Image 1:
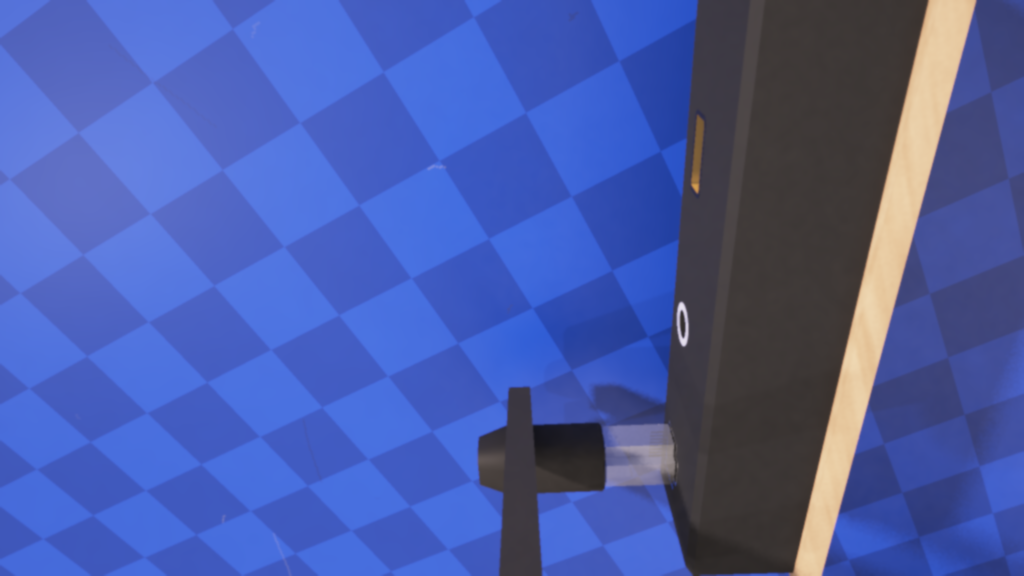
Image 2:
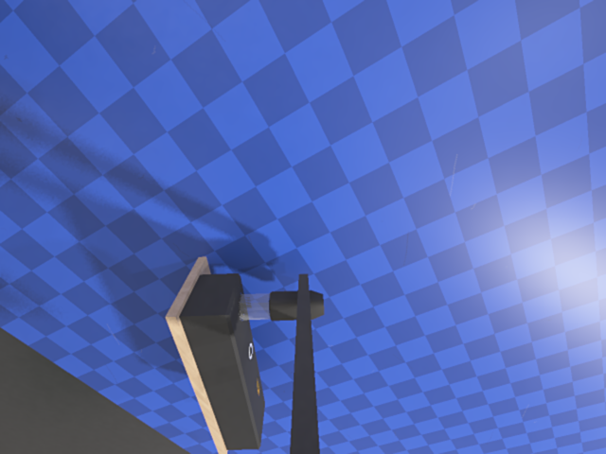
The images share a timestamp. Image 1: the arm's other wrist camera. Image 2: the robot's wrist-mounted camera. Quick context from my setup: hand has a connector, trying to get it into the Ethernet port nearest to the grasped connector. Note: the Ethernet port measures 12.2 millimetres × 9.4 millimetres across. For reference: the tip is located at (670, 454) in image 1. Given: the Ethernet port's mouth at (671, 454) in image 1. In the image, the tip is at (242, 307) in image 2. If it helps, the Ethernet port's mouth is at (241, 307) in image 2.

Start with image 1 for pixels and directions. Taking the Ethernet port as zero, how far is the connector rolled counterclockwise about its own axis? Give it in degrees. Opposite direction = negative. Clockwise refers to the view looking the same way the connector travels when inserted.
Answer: 0.0
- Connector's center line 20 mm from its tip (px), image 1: (579, 457)
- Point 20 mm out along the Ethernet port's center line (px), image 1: (580, 458)
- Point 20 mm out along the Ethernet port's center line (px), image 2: (280, 305)
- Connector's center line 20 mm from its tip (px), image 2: (280, 305)
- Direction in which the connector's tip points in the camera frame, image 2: [-1.00, 0.04, 0.03]
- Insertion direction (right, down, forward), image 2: [-1.00, 0.04, 0.03]
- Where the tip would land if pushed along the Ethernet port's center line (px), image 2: (241, 307)
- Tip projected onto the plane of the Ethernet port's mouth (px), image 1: (671, 454)
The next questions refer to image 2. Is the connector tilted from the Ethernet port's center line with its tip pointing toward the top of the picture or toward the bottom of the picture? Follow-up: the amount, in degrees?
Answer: 0.0°
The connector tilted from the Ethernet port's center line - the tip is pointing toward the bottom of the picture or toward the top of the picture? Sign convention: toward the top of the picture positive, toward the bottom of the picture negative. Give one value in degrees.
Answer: 0.0
